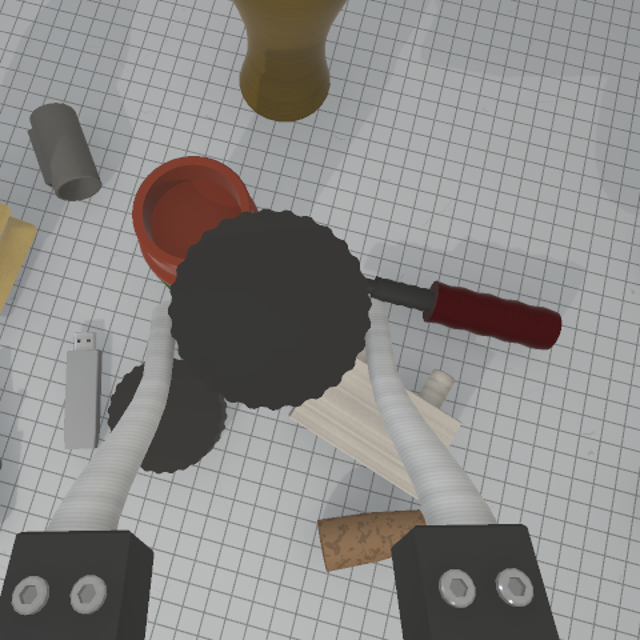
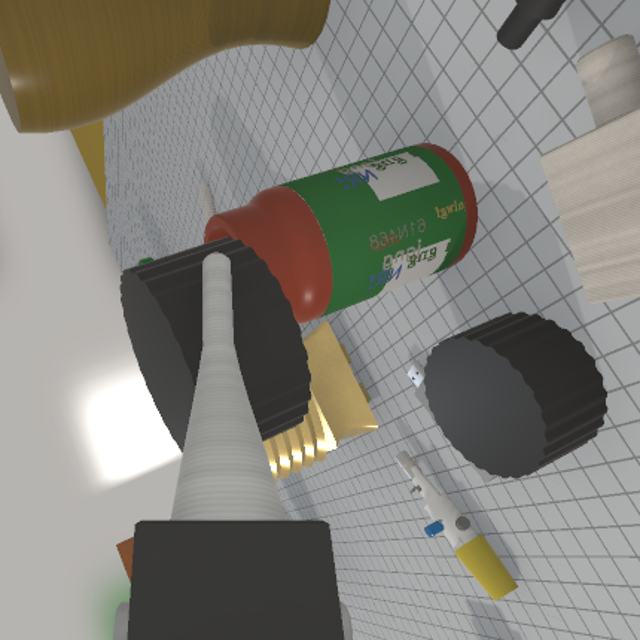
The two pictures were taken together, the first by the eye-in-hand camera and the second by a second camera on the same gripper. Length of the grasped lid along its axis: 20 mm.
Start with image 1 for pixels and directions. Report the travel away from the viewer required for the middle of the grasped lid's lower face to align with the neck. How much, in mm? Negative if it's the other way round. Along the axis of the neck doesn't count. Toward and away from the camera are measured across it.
36.4
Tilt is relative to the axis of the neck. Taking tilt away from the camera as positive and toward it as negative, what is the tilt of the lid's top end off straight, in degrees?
-1.7°
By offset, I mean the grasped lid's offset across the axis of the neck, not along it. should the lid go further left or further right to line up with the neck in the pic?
further left
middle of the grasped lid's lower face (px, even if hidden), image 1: (268, 320)
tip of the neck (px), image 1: (191, 211)
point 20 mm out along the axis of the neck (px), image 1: (177, 178)
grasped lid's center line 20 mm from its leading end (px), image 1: (270, 306)
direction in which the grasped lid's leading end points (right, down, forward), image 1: [-0.02, 0.13, 0.99]
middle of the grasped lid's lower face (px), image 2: (253, 334)
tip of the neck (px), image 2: (229, 276)
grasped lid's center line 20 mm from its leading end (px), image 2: (161, 370)
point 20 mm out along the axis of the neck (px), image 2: (159, 300)
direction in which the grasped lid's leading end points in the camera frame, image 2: [0.88, -0.35, 0.31]
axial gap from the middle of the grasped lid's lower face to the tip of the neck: 12.5 mm
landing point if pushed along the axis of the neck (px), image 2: (306, 314)
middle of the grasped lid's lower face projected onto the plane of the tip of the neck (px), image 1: (268, 327)
